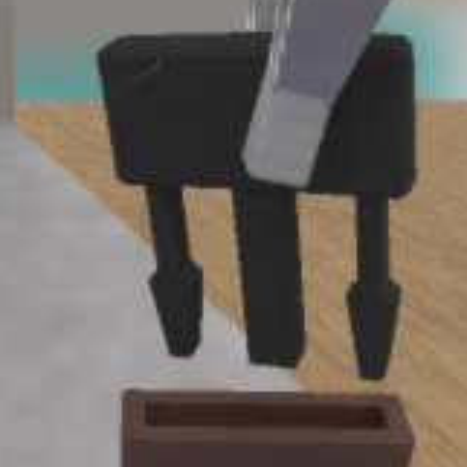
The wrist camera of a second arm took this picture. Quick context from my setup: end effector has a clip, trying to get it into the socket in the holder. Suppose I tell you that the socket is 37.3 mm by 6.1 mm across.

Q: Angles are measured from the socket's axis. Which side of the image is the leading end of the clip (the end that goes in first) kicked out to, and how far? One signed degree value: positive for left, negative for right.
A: -9°
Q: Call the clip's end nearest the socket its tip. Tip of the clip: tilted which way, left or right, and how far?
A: 9° to the right
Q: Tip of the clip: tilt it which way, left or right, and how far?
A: 9° to the left
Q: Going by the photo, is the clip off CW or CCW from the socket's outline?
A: It's off 24° CW.
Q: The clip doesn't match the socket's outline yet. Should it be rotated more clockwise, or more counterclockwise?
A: It should be rotated more counterclockwise.
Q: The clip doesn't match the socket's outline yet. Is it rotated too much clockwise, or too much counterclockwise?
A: It's rotated too much clockwise.
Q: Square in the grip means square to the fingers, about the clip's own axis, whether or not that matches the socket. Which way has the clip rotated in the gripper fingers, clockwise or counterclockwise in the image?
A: Clockwise
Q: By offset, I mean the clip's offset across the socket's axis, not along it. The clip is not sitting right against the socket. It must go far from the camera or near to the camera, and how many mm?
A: Near to the camera, by 3 mm.
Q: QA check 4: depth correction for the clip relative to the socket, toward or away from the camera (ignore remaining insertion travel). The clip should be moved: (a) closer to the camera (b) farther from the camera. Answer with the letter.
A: a
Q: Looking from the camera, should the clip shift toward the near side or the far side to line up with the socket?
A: Near side
